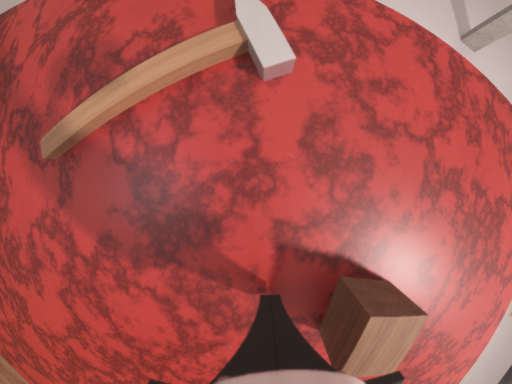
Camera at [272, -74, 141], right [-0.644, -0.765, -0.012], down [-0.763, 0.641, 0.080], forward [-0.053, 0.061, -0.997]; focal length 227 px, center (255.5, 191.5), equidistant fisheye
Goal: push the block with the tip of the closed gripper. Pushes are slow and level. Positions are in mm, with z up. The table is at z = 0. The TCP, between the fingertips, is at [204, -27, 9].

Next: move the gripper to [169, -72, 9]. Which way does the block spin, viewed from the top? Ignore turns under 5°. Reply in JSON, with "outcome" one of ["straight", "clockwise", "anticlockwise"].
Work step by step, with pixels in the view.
The push goes from [269, 300] to [352, 292].
In the view, it goes mostly right.
The center of mass is at [368, 326]. Projected to the push's height, it's at [359, 313].
The push's line passes above the center of mass.
Pushing right, above the center of mass, turns it clockwise.
Answer: {"outcome": "clockwise"}
